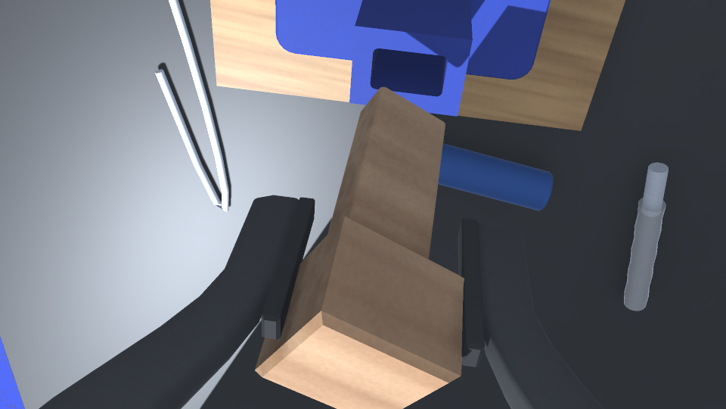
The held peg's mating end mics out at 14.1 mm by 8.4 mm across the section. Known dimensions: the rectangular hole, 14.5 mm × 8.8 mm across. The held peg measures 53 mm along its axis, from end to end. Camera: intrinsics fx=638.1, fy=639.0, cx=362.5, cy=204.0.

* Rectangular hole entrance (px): (408, 72)
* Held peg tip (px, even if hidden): (402, 117)
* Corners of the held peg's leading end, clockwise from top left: (383, 86), (443, 122), (420, 145), (363, 112)
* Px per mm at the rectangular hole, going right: 5.1
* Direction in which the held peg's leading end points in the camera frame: [0.17, -0.72, 0.67]
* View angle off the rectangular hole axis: 27 degrees
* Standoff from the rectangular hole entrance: 12.4 mm
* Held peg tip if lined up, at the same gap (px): (404, 104)
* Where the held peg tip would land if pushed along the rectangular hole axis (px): (406, 85)
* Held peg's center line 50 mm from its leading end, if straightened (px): (377, 325)

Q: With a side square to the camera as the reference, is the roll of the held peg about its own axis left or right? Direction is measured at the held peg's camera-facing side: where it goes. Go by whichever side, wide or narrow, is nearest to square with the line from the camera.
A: Right

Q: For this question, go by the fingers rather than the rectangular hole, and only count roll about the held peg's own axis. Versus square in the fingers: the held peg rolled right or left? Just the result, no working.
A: Right

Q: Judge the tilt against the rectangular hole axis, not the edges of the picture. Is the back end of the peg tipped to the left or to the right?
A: left

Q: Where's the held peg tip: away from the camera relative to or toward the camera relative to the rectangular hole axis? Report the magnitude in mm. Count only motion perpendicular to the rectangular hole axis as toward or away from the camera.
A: Away, 2.8 mm

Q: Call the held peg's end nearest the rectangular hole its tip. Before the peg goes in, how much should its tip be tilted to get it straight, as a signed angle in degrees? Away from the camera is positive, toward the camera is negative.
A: +9°

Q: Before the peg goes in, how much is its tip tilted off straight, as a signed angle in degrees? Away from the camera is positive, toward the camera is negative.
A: -9°

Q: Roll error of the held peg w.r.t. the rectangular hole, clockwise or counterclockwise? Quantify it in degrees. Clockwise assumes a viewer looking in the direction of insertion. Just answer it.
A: Clockwise, 27 degrees
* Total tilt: 9 degrees
